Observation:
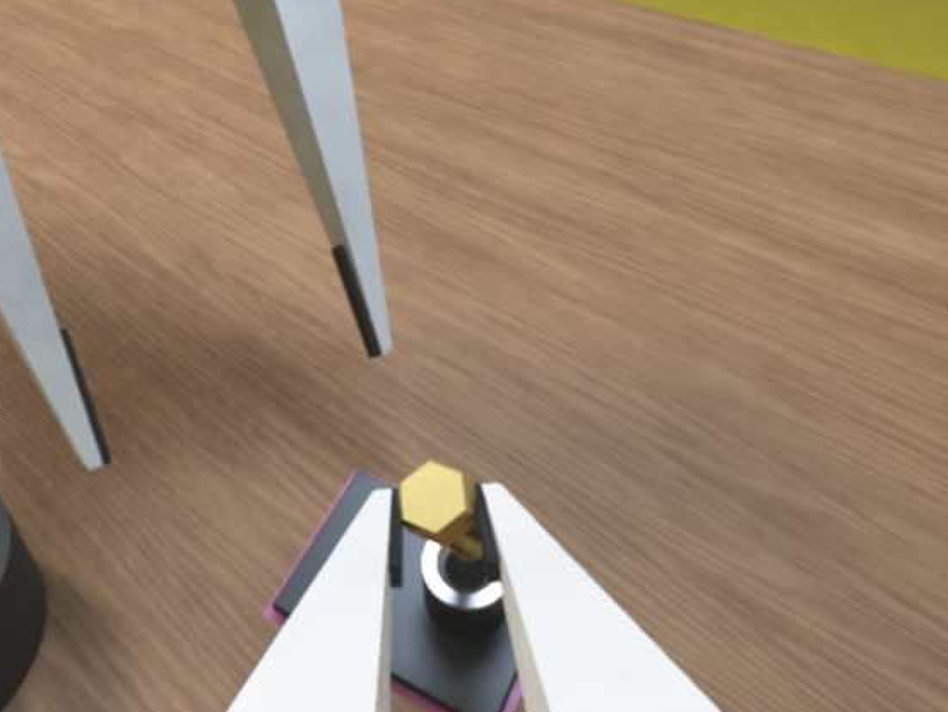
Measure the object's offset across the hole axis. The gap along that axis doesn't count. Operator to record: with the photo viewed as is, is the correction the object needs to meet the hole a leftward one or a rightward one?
Leftward
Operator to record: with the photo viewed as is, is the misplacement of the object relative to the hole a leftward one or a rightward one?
Rightward
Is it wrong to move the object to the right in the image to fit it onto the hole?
Yes
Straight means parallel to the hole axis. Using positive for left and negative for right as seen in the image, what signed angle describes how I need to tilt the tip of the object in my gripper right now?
13°
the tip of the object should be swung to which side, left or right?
left
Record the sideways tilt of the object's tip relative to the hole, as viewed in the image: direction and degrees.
Right, 13°
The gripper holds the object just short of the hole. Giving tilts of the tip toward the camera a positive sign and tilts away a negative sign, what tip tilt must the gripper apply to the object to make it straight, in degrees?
+11°
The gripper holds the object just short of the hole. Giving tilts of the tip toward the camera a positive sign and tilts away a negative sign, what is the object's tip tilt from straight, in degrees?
-11°
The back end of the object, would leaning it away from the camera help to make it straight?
Yes
